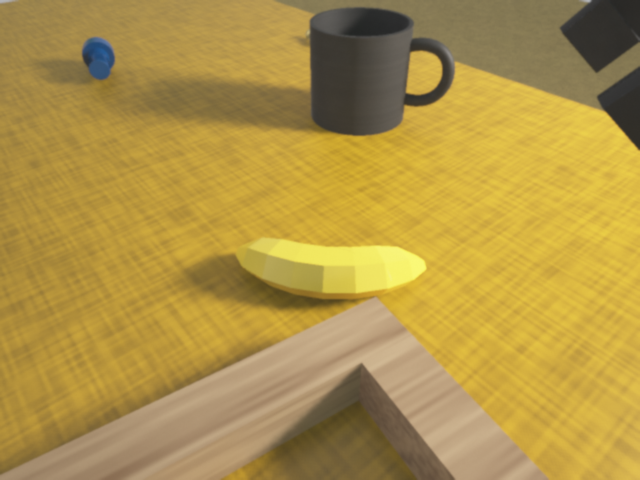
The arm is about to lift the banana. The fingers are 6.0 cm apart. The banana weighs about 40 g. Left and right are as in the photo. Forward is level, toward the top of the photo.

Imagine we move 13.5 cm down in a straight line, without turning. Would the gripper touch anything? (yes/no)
yes
